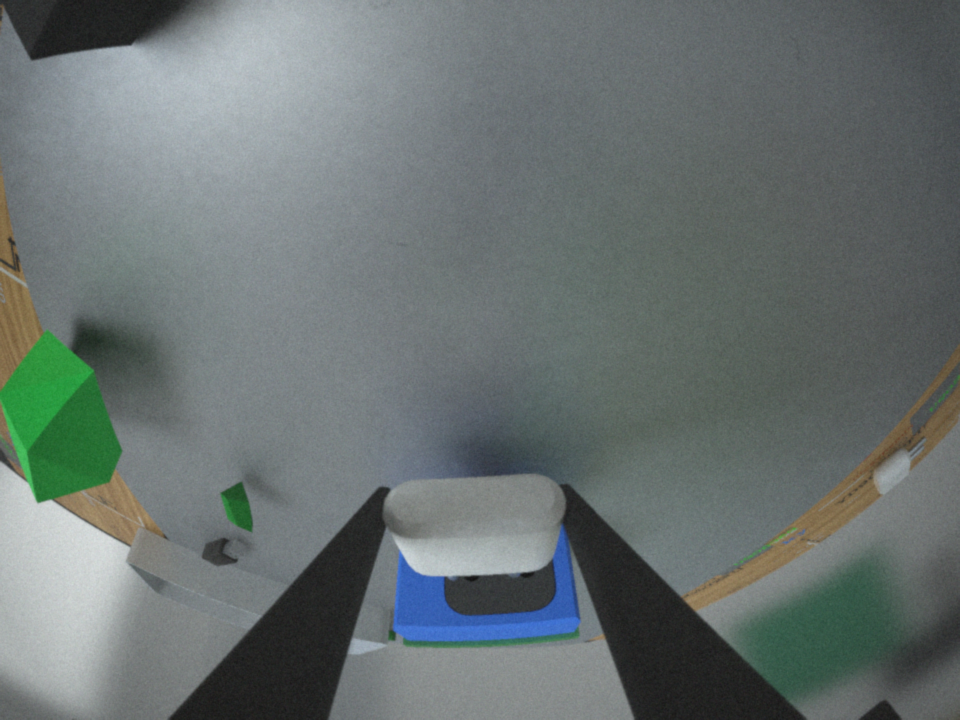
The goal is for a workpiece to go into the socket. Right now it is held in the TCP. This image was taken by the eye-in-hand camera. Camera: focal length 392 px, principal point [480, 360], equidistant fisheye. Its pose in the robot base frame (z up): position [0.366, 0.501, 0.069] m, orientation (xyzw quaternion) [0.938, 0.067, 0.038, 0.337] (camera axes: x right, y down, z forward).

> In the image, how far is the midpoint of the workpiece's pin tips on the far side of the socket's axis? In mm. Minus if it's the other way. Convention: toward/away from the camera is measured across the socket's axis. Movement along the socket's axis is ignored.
-3
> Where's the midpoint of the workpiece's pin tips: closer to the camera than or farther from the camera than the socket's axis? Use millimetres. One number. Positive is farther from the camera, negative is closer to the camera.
-3
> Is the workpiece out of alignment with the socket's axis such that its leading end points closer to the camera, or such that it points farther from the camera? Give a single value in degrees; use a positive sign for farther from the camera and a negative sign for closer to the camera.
-0.2
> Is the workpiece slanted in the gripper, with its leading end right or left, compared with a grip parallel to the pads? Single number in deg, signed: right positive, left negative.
4.0
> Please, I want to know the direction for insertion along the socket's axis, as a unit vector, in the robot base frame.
[0.24, -0.97, 0.00]
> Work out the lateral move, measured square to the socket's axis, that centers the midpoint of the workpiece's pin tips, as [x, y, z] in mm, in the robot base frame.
[4.2, 1.1, -4.0]
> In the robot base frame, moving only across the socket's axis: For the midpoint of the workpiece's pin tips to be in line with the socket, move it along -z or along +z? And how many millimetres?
4 mm -z
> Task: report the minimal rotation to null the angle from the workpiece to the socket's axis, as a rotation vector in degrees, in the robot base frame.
[1, 0, 2]
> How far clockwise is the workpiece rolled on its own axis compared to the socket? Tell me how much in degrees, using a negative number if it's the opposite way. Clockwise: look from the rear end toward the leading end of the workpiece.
0.0
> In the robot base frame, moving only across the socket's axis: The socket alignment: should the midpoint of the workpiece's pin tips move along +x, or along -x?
+x
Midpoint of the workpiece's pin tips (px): [484, 573]
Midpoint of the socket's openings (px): [499, 572]
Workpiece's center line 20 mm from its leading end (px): [480, 549]
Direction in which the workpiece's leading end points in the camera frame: [0.06, 0.77, 0.63]
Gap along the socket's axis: 12 mm
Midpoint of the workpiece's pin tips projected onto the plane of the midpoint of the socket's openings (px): [487, 584]
